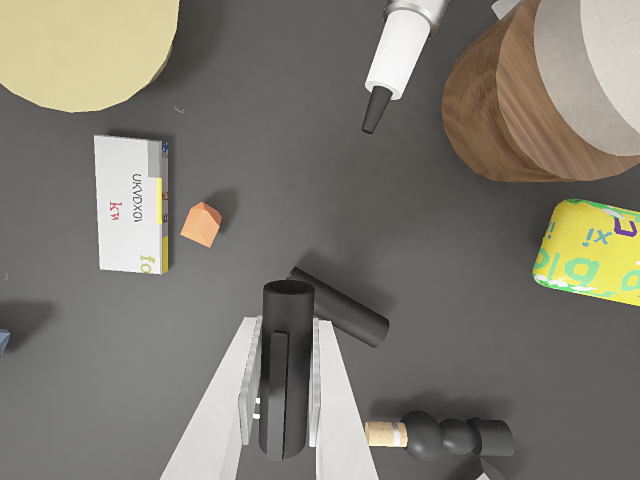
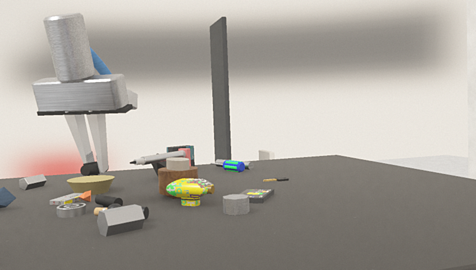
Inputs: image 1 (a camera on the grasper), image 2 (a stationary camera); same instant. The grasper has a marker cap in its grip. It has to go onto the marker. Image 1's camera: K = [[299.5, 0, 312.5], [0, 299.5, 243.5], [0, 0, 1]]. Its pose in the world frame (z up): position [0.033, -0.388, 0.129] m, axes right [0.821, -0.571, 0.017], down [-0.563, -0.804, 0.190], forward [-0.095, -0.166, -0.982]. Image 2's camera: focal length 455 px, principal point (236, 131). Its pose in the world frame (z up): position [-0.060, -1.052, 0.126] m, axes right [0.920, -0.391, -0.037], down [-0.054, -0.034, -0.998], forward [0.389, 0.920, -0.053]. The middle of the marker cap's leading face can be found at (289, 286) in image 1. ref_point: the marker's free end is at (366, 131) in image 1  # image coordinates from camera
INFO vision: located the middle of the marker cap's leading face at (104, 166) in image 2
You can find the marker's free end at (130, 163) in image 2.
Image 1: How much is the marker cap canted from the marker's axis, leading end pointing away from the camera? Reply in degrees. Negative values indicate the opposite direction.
0

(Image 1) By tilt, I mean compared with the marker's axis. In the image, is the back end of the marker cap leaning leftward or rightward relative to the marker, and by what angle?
Rightward, 17°

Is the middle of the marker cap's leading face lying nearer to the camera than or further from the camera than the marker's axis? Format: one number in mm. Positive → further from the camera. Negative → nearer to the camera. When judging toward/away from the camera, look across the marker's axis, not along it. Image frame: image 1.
-0.3

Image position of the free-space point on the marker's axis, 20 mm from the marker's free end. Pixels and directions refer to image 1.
(337, 208)

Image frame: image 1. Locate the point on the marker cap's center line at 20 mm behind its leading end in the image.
(286, 355)

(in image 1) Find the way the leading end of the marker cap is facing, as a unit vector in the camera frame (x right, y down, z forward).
[0.06, -0.99, -0.16]

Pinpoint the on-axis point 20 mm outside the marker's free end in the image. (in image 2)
(119, 164)

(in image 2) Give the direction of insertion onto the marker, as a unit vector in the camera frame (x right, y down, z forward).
[0.53, -0.06, 0.84]

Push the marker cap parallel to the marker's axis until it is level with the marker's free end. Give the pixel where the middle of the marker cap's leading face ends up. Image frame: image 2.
(128, 162)

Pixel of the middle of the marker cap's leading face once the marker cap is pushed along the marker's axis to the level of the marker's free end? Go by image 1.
(350, 125)

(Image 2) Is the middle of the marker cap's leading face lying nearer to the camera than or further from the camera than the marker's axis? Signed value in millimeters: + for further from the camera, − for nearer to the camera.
4.4

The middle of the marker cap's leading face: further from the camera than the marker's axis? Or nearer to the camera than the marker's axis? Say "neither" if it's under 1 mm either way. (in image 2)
further

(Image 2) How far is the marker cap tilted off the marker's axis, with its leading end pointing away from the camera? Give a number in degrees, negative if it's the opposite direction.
17
